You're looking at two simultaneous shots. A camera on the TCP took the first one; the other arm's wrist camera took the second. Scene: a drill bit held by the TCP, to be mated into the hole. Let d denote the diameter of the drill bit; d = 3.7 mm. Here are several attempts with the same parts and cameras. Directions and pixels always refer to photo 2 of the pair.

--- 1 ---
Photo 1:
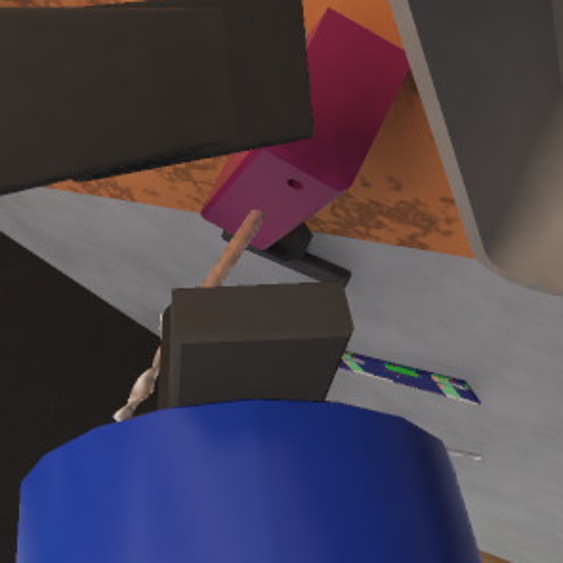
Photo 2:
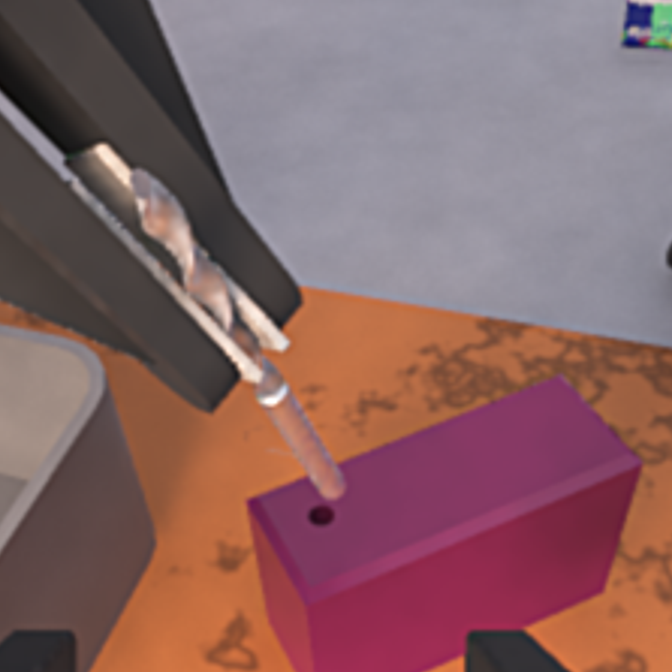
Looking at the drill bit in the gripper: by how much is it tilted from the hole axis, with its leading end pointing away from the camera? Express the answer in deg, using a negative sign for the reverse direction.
14
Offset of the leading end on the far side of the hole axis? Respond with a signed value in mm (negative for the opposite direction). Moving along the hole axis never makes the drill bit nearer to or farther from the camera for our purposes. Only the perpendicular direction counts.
-4
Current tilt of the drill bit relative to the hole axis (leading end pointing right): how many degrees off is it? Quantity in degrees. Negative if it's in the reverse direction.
14
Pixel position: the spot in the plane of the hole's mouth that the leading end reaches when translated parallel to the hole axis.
(337, 535)

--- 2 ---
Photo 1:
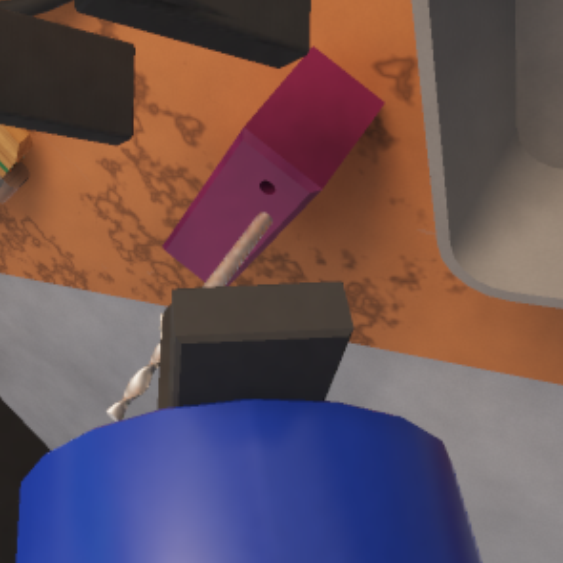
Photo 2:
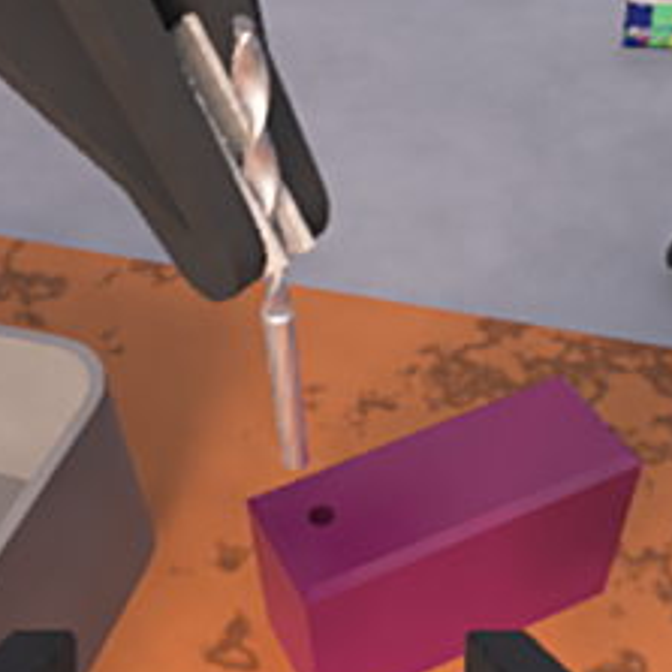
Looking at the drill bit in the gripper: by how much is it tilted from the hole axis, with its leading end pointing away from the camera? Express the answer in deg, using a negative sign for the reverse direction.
0
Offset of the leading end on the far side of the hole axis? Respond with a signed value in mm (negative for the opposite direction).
3
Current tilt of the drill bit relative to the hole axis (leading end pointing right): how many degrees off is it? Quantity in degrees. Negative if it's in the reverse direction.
0
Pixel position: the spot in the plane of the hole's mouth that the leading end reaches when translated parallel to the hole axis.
(300, 502)

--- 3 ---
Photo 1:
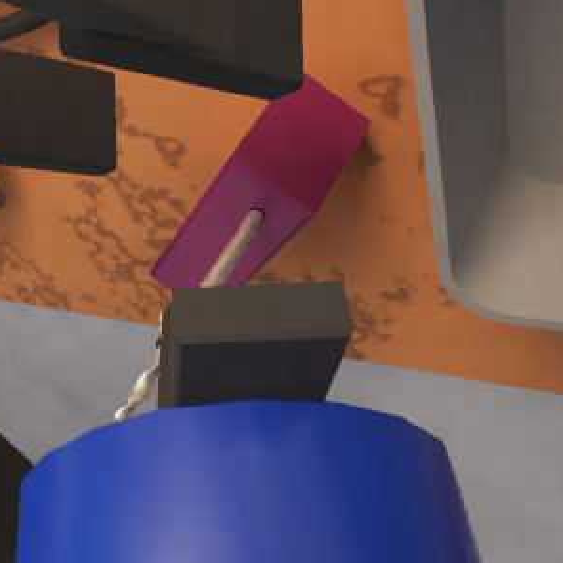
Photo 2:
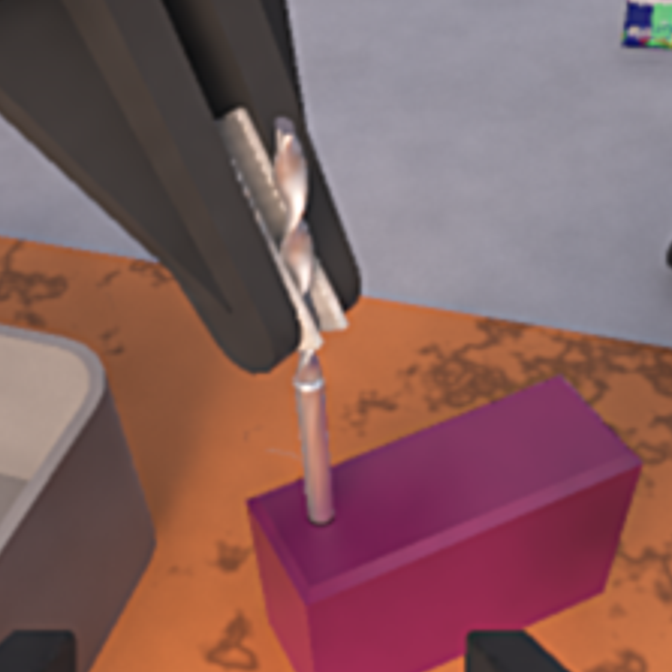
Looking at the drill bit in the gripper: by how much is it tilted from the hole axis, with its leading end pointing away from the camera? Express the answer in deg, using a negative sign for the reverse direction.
0
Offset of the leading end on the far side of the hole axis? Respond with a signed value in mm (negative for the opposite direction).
0
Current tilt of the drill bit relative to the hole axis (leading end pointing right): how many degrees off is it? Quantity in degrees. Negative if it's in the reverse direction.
0
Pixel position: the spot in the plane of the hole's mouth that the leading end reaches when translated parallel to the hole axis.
(321, 515)

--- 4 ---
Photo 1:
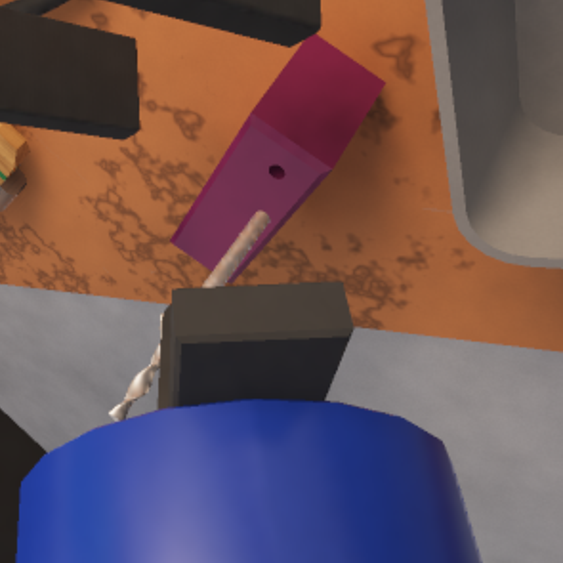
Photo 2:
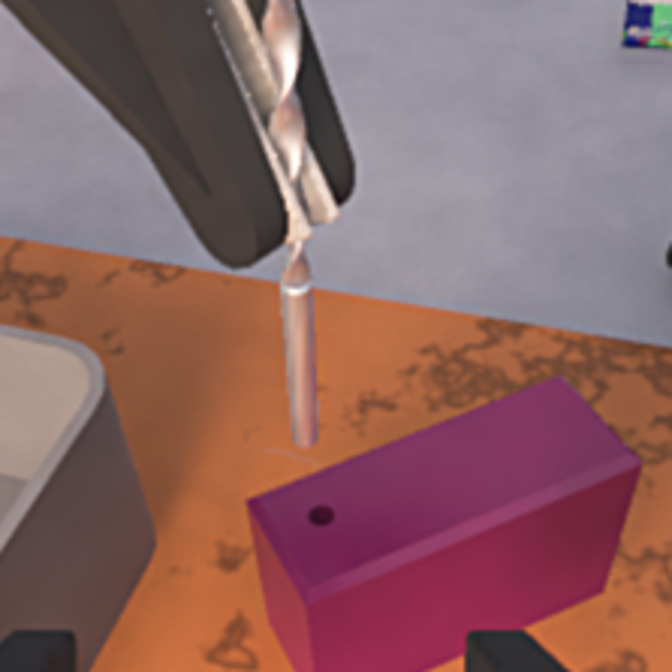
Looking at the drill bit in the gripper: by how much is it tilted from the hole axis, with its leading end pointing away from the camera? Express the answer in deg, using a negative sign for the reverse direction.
2
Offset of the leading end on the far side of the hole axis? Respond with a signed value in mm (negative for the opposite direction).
3
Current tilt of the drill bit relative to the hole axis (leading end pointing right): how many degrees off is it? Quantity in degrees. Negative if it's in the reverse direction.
-2
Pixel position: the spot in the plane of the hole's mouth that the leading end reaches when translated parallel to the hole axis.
(312, 502)

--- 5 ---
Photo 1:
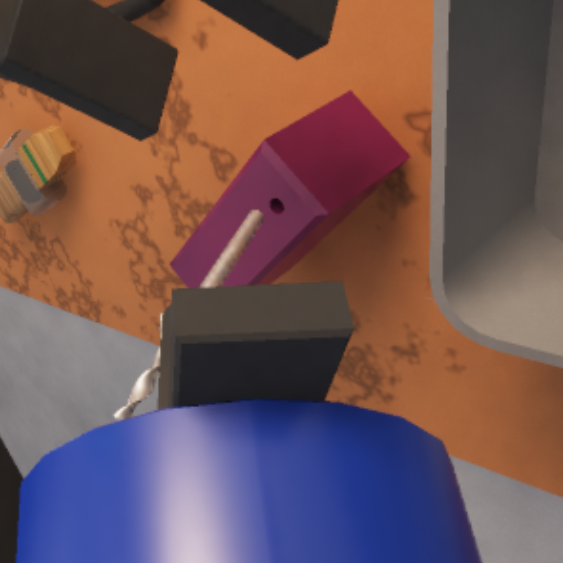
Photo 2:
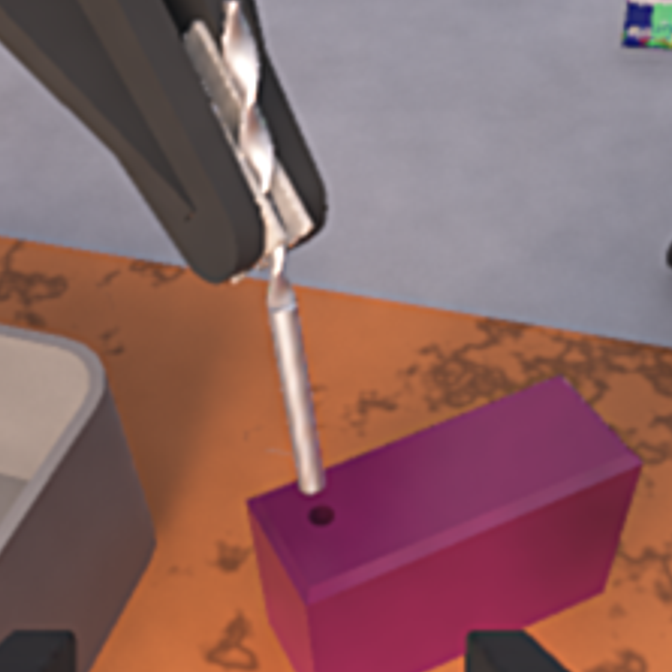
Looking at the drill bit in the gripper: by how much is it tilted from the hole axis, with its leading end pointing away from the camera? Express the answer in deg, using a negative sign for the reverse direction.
-18
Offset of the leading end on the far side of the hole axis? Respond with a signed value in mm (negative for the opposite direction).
-1
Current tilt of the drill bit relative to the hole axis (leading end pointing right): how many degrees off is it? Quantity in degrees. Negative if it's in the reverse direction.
3
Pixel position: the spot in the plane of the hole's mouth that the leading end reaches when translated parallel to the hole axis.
(316, 520)

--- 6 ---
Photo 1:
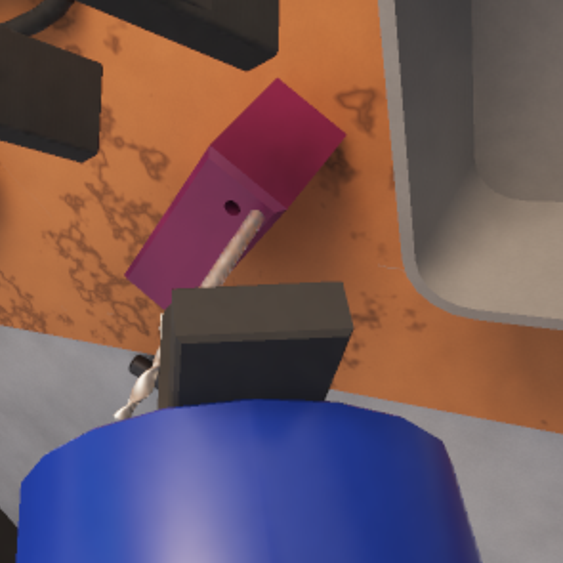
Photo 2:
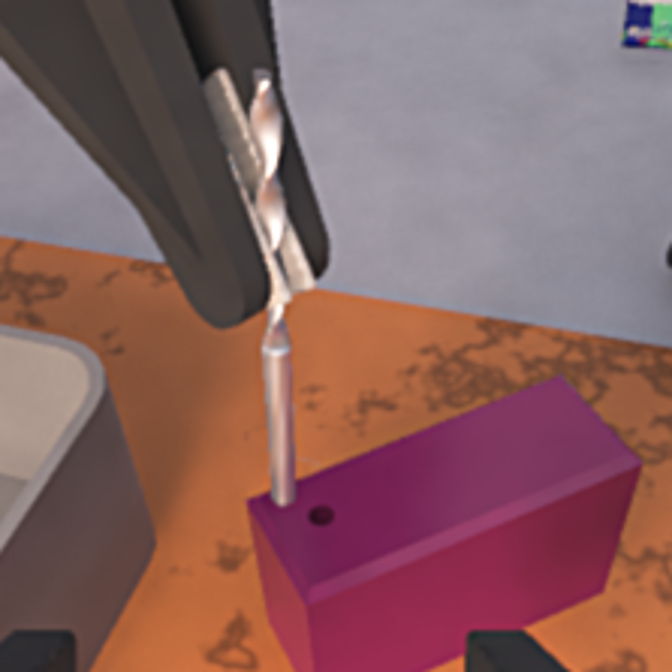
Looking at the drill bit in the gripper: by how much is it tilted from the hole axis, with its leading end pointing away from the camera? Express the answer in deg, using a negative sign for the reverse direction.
-7
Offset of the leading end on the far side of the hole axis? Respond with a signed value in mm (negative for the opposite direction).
4
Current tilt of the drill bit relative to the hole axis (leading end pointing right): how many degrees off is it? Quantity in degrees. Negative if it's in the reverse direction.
-4
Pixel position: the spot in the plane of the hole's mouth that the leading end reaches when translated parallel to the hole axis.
(284, 499)
